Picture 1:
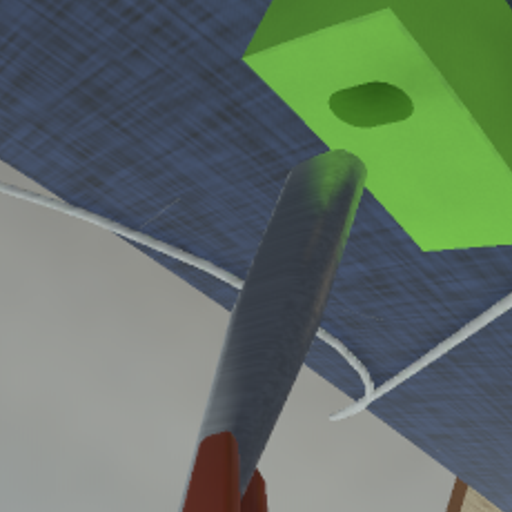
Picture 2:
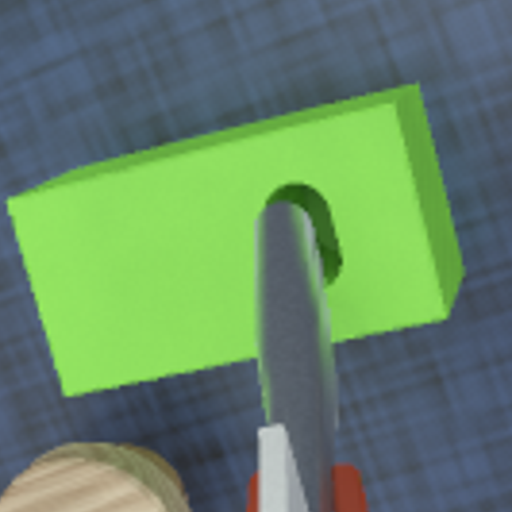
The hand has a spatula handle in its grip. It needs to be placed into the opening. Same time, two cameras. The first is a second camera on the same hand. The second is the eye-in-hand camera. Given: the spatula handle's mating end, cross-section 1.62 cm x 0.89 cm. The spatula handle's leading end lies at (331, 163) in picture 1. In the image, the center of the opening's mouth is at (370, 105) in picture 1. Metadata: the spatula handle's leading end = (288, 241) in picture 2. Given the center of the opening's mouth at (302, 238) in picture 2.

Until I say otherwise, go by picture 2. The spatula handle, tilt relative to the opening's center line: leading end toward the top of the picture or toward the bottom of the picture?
Up

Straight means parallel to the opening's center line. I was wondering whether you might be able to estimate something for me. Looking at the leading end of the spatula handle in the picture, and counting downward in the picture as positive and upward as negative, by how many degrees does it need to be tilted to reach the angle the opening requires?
+10°

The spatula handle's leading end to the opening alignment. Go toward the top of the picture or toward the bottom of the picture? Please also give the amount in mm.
2.7 mm down

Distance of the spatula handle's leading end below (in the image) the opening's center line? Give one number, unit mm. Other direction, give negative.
-2.7

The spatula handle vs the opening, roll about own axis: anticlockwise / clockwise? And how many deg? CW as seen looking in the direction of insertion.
2° clockwise

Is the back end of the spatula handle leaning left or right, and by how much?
Right, 13°

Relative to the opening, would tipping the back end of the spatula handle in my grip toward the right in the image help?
No

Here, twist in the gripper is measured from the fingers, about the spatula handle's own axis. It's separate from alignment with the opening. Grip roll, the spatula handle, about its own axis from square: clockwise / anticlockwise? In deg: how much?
11° anticlockwise
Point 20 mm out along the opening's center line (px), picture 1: (340, 180)
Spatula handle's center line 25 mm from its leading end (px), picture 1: (300, 249)
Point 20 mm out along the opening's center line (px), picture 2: (277, 263)
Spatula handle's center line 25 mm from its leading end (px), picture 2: (292, 307)
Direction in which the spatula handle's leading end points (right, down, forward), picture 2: [0.02, -0.49, 0.87]
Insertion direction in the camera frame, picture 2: [0.25, -0.32, 0.91]
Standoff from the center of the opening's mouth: 16.5 mm
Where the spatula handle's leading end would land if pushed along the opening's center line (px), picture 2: (307, 222)
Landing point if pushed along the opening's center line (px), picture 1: (356, 102)

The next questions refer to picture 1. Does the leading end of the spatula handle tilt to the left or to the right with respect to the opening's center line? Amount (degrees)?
1° left

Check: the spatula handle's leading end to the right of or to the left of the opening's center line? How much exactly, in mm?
2.8 mm left

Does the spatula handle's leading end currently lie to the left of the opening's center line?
Yes
